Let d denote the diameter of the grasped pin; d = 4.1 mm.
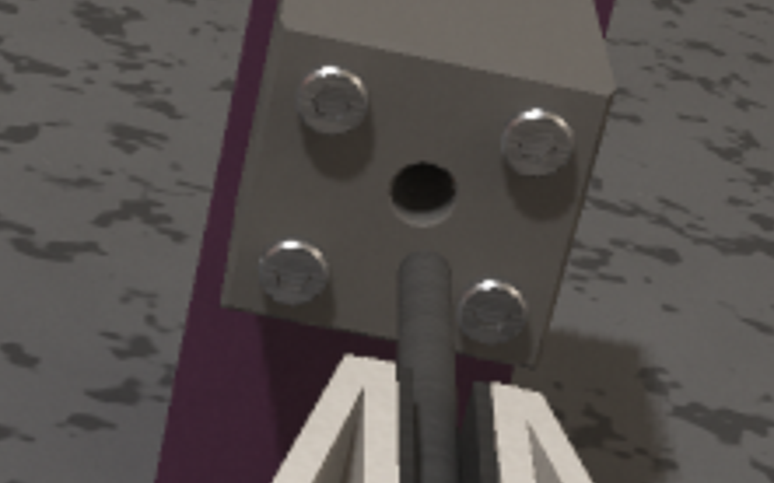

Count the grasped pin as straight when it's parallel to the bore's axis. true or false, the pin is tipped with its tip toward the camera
true

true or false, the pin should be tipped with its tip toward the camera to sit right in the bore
false

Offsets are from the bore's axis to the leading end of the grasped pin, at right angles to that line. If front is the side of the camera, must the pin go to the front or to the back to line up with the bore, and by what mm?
To the back, 1.4 mm.
